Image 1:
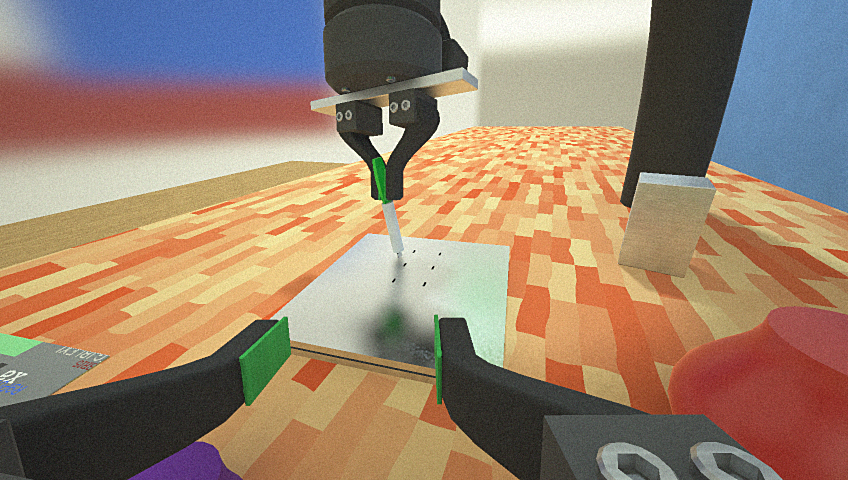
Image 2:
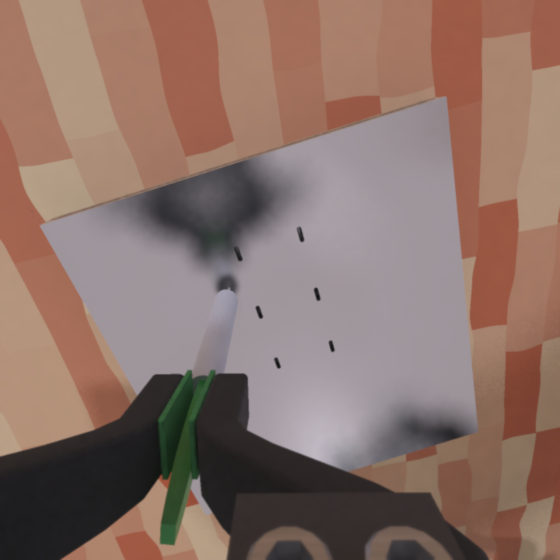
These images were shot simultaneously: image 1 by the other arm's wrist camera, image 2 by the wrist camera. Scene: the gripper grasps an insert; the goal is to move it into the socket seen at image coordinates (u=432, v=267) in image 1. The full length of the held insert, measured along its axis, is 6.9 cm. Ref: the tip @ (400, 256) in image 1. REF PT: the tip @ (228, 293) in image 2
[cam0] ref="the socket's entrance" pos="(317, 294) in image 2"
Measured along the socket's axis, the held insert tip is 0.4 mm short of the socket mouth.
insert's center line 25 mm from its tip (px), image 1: (392, 224)
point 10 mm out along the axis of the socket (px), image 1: (432, 254)
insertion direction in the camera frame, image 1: [0.02, 0.92, 0.40]
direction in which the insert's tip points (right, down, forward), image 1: [0.17, 0.89, 0.41]
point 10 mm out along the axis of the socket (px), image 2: (324, 308)
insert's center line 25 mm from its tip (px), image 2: (215, 344)
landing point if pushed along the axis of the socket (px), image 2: (228, 292)
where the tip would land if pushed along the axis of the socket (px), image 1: (400, 257)
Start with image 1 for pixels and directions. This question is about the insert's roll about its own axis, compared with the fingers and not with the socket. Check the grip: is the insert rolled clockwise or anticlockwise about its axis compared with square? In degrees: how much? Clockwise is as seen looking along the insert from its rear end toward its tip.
clockwise, 10.7°
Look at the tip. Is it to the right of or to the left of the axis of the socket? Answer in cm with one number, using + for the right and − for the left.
-2.19
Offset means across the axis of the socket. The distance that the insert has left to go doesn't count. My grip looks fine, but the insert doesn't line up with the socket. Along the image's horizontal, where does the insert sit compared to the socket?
To the left of it.
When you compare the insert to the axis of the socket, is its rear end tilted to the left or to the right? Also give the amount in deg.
left, 8.8°
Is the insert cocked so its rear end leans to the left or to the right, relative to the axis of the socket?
left
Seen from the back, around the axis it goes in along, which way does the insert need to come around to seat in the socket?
Counterclockwise
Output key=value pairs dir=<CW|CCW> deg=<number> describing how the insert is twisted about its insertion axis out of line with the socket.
dir=CW deg=25.8
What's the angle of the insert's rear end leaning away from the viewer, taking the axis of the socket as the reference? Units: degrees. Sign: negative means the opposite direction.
-0.7
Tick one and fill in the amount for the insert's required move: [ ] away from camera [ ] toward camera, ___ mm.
Toward camera, 17.3 mm
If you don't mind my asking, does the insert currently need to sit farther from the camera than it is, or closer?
closer
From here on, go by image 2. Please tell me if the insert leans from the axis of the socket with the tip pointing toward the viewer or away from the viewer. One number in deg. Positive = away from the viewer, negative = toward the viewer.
-4.1
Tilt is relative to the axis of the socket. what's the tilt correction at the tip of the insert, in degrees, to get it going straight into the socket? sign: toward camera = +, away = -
-4.1°
